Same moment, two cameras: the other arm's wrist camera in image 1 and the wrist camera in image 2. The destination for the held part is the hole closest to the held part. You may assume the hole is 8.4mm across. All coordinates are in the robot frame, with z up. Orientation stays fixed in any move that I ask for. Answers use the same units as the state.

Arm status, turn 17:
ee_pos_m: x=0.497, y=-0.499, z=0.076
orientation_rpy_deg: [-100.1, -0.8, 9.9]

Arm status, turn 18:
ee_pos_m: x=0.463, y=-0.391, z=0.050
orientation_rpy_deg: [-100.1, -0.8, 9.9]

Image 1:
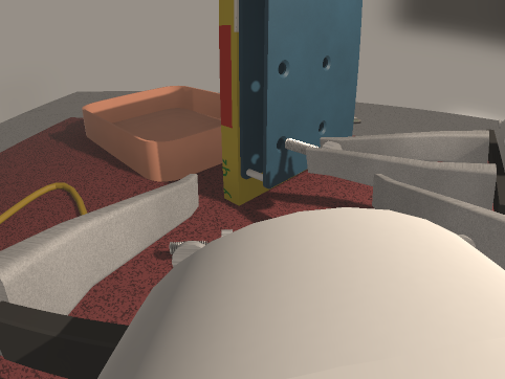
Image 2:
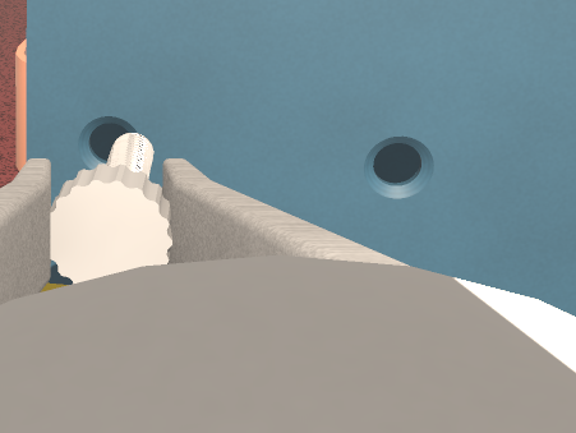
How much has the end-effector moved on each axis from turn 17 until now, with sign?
x=-0.034, y=0.108, z=-0.026
